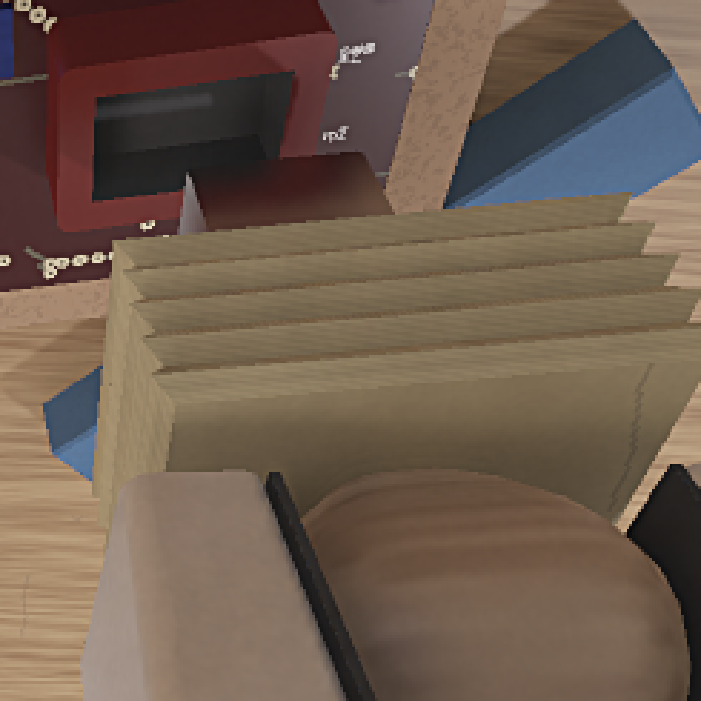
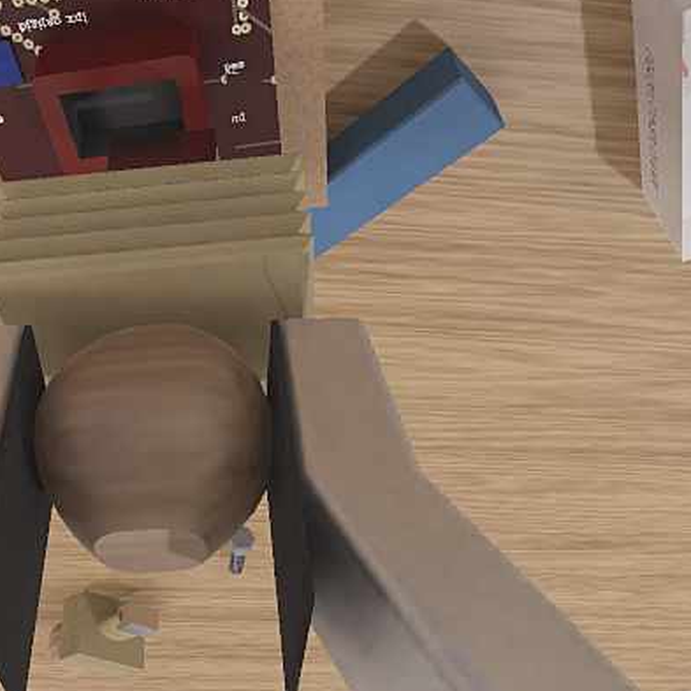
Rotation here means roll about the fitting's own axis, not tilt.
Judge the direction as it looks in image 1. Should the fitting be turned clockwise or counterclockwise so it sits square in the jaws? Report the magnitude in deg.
clockwise, 6 deg

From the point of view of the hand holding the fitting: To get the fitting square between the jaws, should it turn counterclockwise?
no

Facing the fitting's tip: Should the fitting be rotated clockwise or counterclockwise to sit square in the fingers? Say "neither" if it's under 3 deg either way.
counterclockwise

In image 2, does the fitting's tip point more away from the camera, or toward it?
away

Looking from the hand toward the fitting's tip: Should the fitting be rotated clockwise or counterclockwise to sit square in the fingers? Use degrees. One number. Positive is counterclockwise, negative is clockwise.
-6
